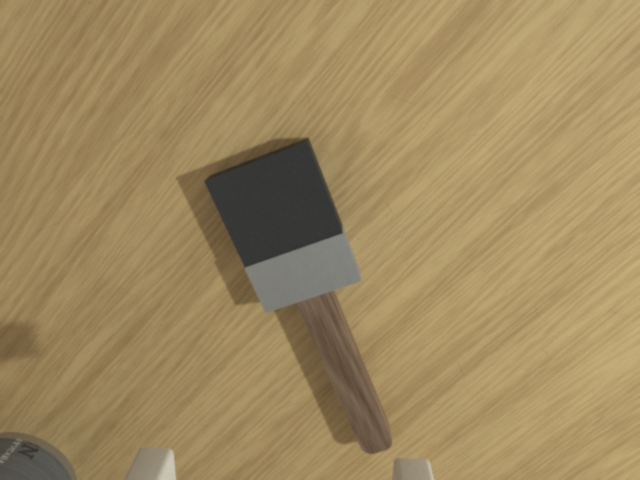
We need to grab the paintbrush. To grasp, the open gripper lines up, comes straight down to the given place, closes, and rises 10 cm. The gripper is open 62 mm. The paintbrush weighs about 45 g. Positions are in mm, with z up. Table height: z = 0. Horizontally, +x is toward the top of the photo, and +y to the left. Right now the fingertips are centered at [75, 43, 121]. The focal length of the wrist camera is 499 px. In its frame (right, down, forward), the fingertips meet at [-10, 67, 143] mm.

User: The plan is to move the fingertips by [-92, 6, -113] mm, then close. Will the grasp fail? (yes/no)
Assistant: yes

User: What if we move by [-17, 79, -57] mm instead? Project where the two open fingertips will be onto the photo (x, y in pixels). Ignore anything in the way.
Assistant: [28, 390] and [179, 397]

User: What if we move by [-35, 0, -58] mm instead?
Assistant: [225, 425] and [372, 431]

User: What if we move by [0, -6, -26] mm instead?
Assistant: [217, 409] and [402, 416]
